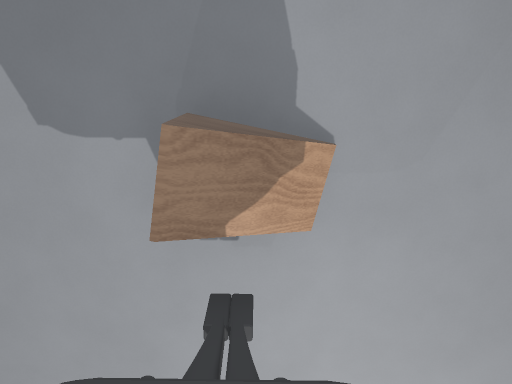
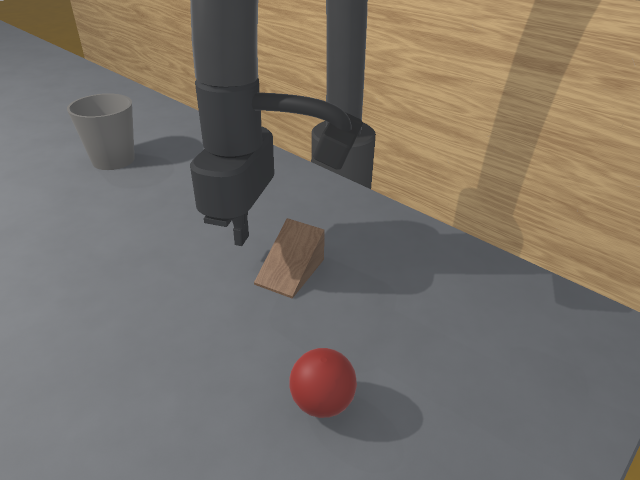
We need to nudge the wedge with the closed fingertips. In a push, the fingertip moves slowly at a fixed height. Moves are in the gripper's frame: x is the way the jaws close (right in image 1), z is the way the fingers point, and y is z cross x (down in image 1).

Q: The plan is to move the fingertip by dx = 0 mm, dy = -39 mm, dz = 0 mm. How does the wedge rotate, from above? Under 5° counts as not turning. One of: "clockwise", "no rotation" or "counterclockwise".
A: no rotation

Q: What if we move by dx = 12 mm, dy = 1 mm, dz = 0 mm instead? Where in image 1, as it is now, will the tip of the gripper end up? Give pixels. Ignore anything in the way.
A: (258, 302)

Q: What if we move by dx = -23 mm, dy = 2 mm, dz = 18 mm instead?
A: (189, 279)
